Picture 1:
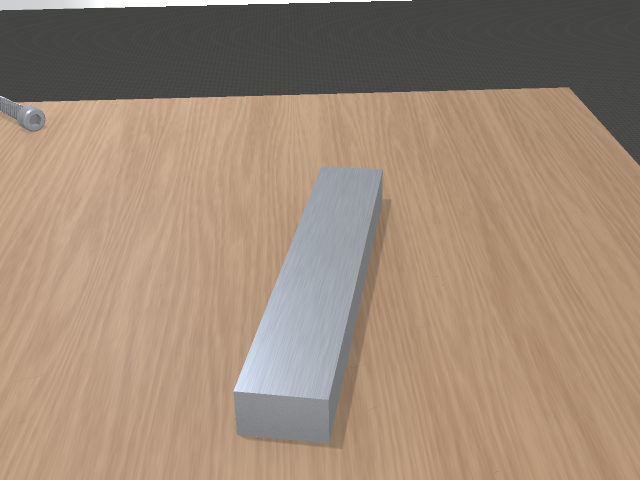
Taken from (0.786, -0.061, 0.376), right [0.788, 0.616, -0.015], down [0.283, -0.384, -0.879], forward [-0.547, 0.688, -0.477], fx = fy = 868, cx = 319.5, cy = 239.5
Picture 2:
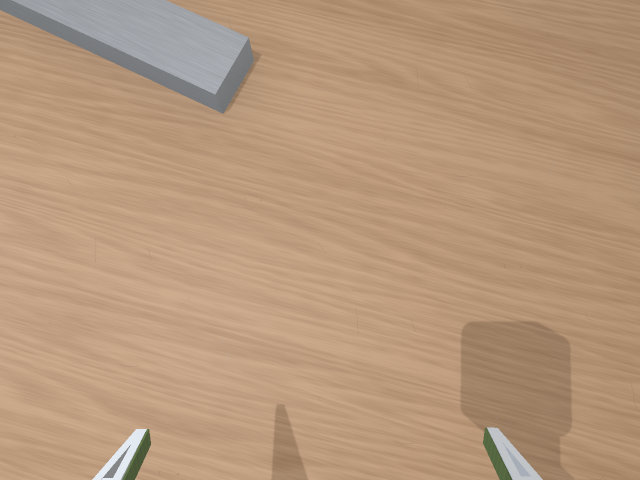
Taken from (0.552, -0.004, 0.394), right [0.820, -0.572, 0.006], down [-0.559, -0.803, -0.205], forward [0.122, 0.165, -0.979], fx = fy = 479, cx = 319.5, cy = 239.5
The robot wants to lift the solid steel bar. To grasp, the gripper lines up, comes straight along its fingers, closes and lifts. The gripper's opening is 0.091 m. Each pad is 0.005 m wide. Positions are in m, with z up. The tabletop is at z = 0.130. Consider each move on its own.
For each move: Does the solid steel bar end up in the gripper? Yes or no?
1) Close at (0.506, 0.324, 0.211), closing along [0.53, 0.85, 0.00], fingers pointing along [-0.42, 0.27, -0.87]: No
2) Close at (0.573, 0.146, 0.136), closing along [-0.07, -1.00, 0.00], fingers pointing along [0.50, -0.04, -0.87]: No
